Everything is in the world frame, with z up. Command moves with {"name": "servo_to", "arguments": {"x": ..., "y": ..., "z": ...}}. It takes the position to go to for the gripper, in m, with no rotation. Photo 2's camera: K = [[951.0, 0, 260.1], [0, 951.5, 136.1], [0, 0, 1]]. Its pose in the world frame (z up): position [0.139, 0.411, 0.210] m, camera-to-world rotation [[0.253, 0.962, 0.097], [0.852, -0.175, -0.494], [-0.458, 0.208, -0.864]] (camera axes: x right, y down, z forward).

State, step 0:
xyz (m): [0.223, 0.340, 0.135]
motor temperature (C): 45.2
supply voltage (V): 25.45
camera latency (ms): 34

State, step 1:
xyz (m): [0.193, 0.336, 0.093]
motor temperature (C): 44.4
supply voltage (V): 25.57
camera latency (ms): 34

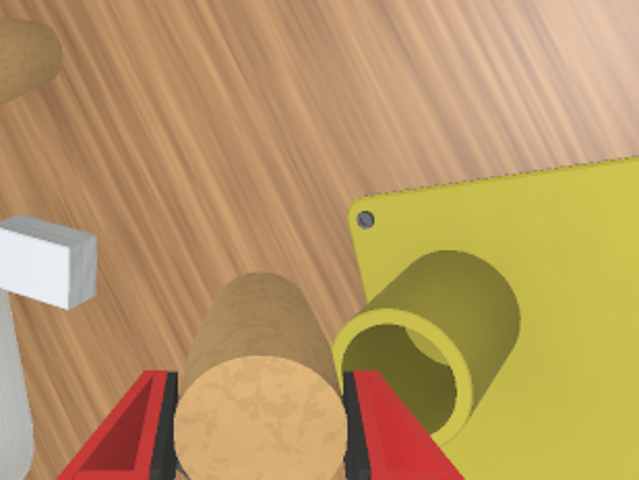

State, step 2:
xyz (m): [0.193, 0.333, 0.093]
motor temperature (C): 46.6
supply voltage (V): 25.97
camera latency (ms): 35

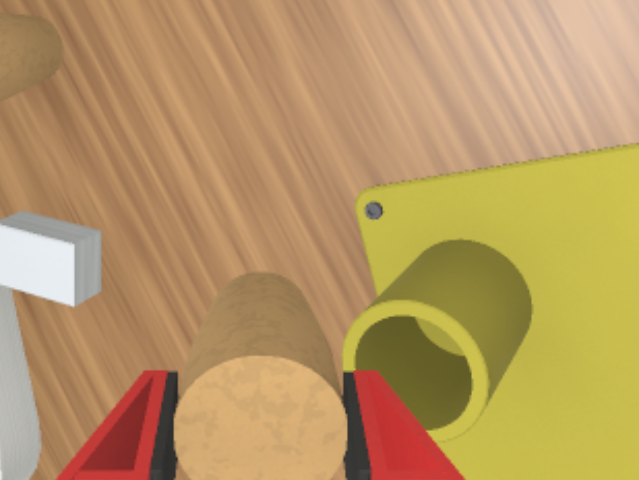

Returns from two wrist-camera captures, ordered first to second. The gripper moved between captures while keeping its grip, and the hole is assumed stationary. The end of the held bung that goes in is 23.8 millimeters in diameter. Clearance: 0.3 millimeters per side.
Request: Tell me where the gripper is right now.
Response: [0.193, 0.333, 0.093]
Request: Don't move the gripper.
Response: {"name": "servo_to", "arguments": {"x": 0.193, "y": 0.333, "z": 0.093}}
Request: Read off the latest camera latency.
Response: 35 ms
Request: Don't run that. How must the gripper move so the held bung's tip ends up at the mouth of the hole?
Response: {"name": "servo_to", "arguments": {"x": 0.216, "y": 0.347, "z": 0.067}}
